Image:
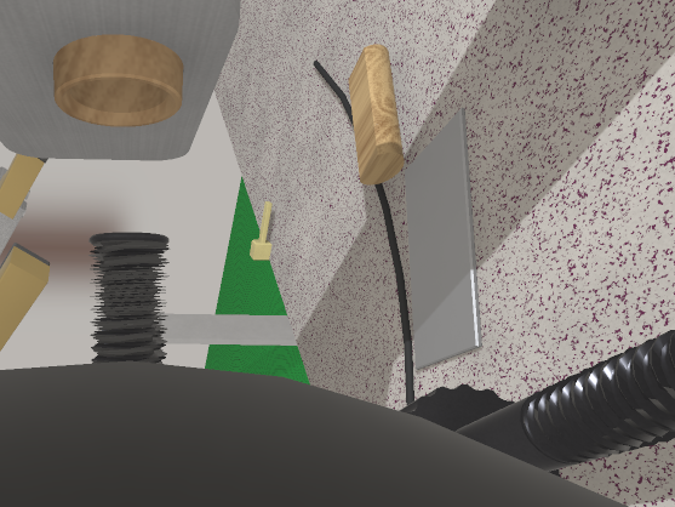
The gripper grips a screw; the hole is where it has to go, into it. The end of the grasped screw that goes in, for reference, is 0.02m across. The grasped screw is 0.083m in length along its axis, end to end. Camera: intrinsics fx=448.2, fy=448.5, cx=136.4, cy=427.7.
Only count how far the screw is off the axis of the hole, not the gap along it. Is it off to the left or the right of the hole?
right
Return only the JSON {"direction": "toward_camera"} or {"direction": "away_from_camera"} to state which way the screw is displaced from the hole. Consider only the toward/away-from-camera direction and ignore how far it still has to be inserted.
{"direction": "away_from_camera"}
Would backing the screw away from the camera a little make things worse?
Yes
